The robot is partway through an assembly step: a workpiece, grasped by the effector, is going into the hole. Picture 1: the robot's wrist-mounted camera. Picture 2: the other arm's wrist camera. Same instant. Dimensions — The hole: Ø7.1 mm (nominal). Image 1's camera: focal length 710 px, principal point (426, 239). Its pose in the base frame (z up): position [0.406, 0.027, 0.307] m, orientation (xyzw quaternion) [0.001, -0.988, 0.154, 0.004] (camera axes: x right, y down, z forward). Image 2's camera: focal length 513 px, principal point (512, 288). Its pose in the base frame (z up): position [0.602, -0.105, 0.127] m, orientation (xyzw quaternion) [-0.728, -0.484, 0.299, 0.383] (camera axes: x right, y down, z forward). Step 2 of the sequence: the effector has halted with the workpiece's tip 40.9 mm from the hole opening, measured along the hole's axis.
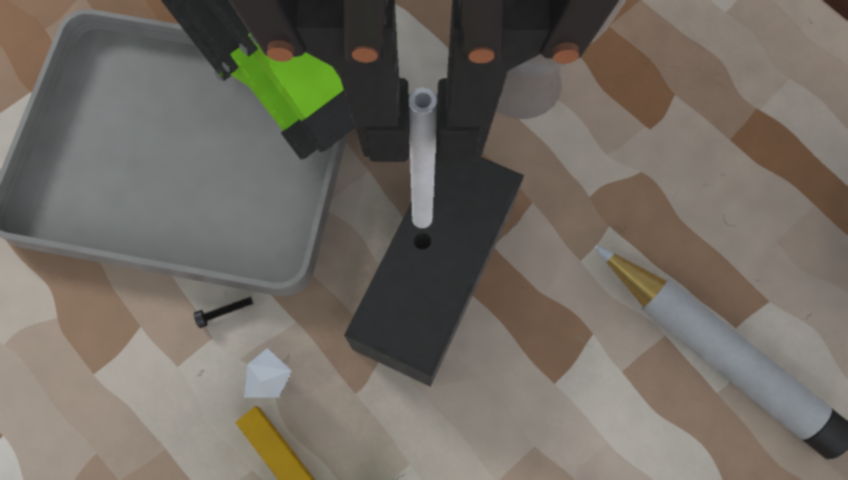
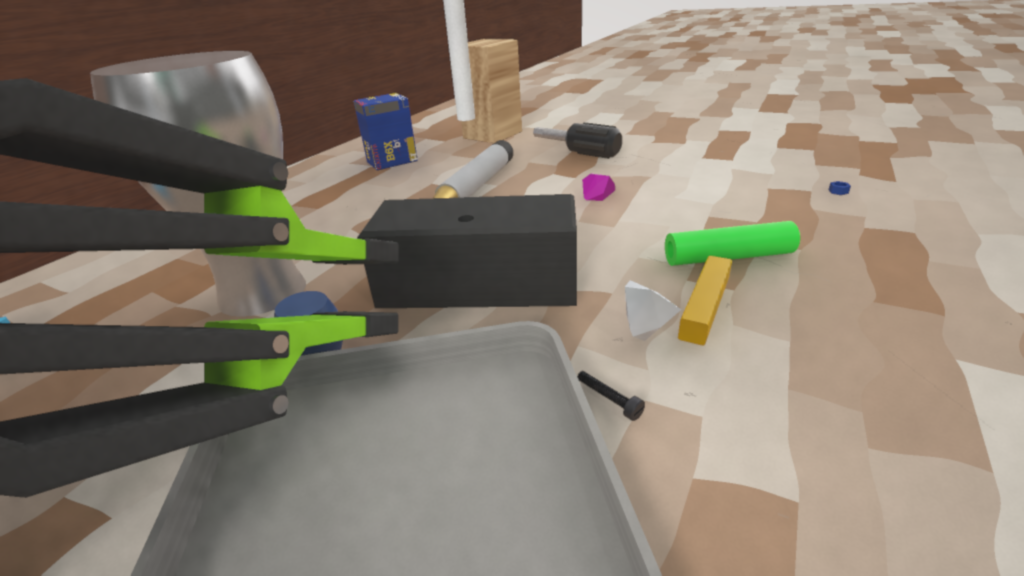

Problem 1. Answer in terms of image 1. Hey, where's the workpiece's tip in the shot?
(422, 218)
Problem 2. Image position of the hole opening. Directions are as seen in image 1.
(422, 241)
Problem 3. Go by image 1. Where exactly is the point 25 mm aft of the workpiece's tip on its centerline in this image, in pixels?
(422, 191)
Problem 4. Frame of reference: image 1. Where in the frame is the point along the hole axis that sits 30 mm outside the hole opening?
(422, 215)
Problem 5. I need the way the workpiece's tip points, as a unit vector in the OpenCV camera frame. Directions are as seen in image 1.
[-0.01, 0.30, 0.95]
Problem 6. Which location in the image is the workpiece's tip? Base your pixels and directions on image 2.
(466, 118)
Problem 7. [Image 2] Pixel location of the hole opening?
(465, 218)
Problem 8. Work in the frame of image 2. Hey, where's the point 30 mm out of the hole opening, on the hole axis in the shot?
(457, 148)
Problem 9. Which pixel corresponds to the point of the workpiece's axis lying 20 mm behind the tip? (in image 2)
(460, 62)
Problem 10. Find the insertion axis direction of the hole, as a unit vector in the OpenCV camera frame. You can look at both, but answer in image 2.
[0.06, 0.85, 0.53]
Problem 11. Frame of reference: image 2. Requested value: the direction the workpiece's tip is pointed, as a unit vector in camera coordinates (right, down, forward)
[0.06, 0.85, 0.53]
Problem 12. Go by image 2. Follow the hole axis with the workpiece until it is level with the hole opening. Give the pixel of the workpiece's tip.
(477, 216)
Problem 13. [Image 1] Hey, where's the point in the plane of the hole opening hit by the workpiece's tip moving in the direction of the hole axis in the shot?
(422, 253)
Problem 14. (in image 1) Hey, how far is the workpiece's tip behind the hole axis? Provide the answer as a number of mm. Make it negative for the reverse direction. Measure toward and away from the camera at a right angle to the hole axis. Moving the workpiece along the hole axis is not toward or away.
-5
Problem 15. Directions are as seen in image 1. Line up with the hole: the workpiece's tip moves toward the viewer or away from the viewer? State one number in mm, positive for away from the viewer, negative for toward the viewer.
5
